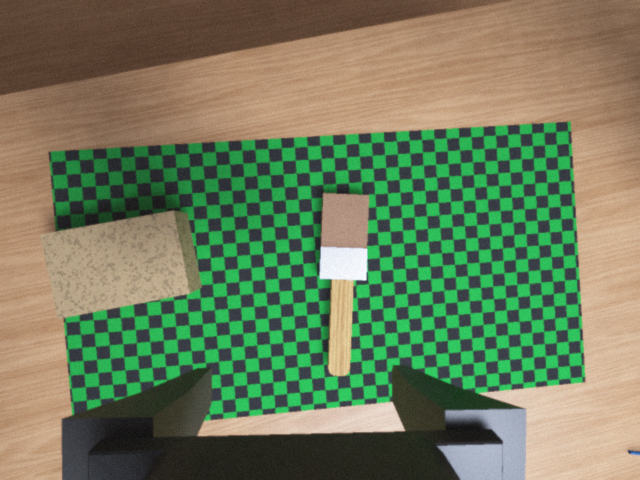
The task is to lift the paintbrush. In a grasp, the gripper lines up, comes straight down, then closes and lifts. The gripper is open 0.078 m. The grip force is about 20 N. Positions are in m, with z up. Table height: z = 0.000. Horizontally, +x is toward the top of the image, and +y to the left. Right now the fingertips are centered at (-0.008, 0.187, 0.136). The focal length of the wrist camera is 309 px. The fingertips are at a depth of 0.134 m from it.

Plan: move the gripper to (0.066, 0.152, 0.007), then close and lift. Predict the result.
It's held firmly, and lifts cleanly.
